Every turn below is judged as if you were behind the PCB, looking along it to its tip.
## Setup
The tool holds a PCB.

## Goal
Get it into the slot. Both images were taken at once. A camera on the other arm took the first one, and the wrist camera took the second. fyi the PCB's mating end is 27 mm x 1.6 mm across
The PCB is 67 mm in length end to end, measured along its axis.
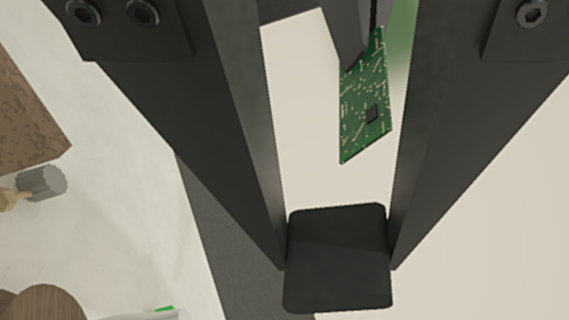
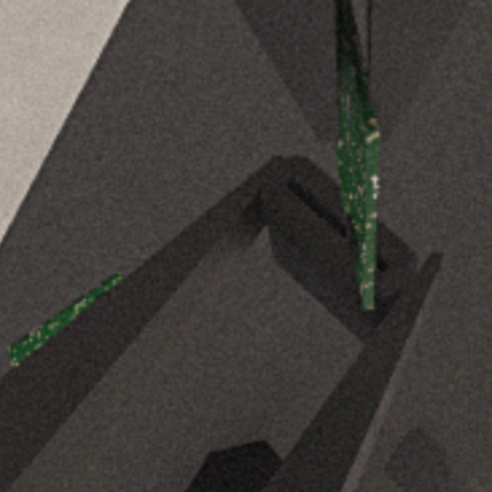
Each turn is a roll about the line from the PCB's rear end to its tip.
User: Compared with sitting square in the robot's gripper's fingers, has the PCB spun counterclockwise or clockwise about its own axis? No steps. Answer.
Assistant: counterclockwise

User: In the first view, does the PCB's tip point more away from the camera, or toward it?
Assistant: toward

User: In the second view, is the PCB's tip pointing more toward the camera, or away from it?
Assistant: away
